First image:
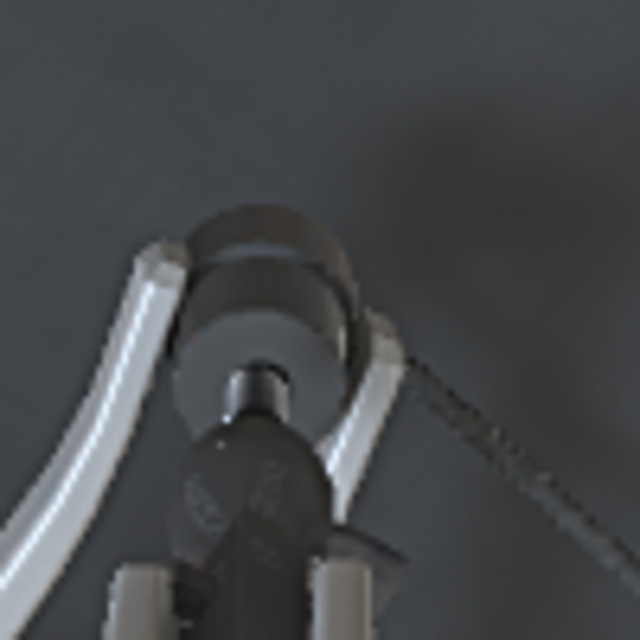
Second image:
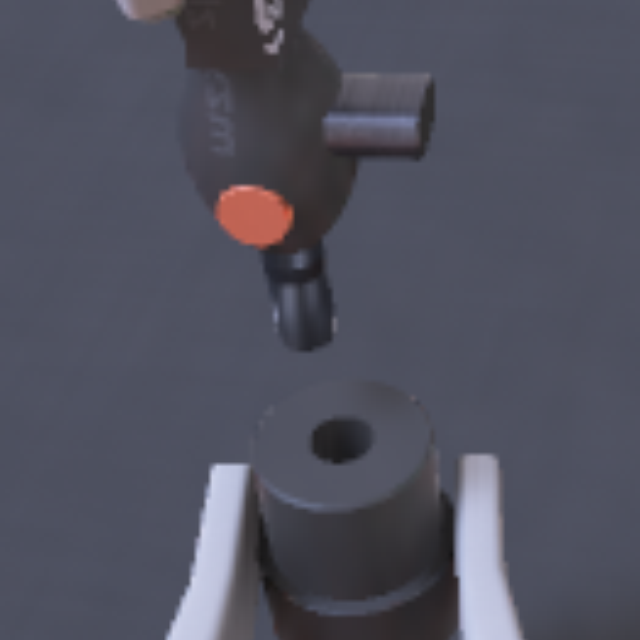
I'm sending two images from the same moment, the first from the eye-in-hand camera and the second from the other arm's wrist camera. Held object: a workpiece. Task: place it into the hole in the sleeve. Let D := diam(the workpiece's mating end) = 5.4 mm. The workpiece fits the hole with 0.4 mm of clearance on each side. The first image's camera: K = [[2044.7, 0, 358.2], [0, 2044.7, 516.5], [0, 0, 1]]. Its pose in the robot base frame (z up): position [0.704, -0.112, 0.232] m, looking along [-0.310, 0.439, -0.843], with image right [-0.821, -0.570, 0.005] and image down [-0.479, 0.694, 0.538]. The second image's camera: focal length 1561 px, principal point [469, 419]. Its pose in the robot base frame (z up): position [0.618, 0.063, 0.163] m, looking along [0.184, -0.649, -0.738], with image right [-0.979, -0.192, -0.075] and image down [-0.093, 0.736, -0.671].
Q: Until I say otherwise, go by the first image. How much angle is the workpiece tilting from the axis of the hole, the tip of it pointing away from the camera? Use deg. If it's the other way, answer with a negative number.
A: -1.4
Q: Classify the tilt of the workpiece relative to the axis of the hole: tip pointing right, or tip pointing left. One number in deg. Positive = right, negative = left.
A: 1.1
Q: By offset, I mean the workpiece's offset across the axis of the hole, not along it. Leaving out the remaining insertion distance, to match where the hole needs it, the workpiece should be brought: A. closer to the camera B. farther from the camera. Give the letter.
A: B
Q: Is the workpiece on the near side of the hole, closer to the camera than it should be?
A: Yes
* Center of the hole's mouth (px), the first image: [261, 389]
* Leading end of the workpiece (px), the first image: [256, 391]
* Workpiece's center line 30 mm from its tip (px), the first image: [249, 566]
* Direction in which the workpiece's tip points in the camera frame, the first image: [-0.02, -0.52, 0.85]
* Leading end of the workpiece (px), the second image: [308, 331]
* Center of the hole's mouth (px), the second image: [341, 439]
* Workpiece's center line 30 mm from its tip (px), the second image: [252, 45]
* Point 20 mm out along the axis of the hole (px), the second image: [314, 271]
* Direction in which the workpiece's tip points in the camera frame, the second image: [0.07, 0.69, 0.72]
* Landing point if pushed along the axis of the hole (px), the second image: [321, 409]
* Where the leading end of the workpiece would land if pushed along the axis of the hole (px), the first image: [256, 346]
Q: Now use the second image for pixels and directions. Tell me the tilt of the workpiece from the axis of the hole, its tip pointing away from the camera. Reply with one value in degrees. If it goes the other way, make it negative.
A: 1.6
